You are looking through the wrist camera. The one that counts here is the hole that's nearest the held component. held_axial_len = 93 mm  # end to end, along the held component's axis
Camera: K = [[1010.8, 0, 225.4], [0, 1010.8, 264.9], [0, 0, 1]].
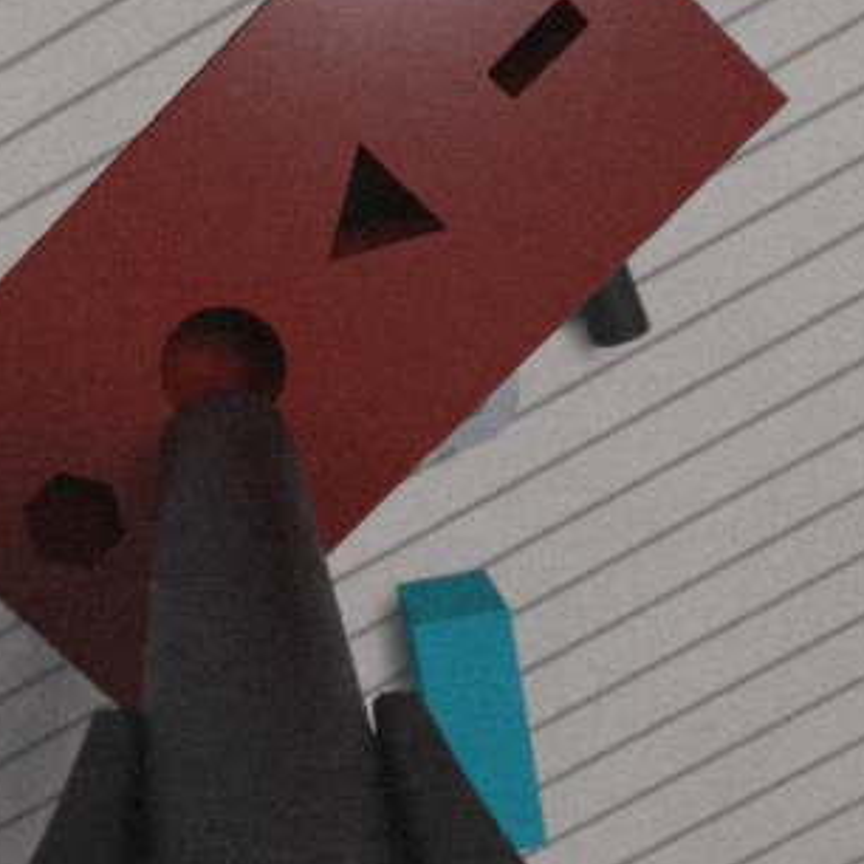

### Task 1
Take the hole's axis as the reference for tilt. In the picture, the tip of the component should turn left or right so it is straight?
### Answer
right

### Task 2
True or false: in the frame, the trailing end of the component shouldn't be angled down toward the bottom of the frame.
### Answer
True

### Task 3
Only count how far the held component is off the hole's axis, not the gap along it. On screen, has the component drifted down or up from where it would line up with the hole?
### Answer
Down

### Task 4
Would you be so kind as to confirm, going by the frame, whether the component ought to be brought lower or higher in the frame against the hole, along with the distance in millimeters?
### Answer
Higher, 6.6 mm

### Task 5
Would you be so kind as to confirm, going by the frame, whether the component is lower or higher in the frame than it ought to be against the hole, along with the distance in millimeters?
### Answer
Lower, 6.6 mm
